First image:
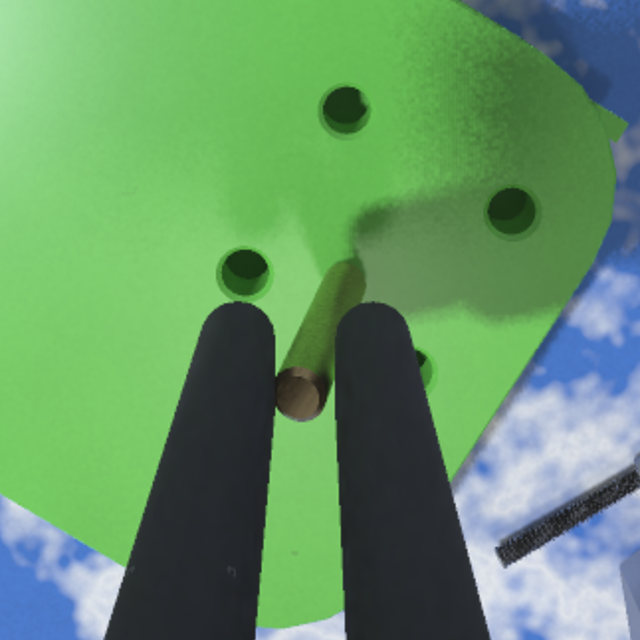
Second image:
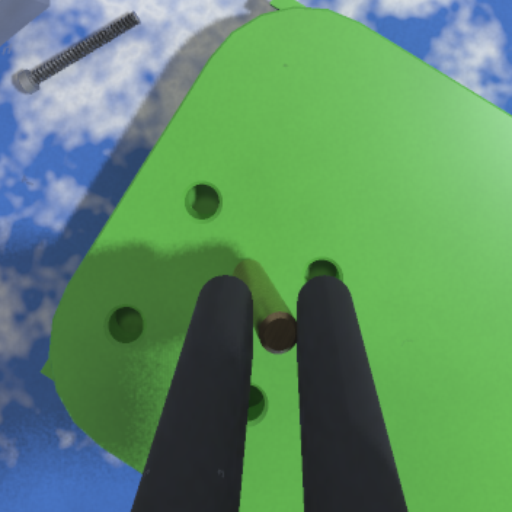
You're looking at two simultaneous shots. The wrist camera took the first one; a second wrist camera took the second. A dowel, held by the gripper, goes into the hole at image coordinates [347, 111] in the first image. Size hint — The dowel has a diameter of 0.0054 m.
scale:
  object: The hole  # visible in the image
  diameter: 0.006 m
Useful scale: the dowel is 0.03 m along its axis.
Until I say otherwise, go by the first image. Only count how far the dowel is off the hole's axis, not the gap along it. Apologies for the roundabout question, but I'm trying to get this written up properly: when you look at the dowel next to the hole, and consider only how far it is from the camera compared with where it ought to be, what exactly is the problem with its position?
It's too far from the camera
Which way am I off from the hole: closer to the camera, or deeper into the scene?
Deeper into the scene.
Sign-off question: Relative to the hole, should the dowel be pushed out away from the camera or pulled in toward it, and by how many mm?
In toward the camera, 21 mm
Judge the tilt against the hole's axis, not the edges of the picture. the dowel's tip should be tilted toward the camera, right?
yes
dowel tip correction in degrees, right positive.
-10
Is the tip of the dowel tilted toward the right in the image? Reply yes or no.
yes
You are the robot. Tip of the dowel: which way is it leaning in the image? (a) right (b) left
a
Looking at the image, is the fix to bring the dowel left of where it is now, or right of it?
The fix is to bring it right.
